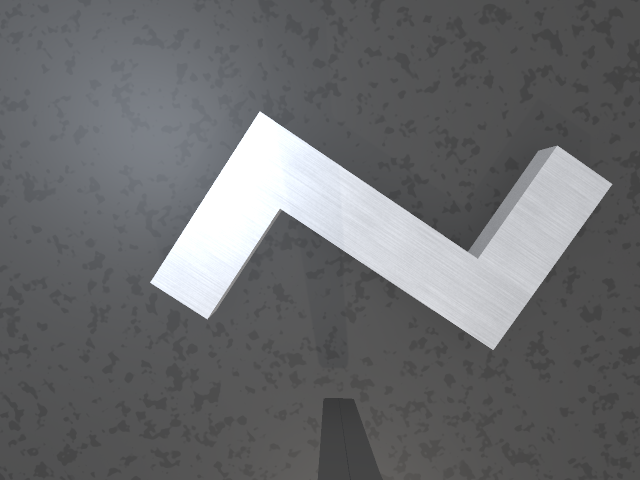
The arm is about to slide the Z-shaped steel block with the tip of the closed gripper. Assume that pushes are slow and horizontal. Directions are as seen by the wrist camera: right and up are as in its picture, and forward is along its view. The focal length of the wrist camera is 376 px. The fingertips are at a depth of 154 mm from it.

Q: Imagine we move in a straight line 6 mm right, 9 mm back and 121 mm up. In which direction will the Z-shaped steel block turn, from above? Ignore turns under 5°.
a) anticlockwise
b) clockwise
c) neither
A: b

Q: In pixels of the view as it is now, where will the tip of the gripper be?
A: (354, 96)

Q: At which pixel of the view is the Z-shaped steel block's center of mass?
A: (377, 232)

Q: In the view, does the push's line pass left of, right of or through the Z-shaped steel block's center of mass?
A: Left of it

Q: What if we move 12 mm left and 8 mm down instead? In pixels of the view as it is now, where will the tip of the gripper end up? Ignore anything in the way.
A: (308, 421)

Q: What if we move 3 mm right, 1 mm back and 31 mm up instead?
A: (347, 326)
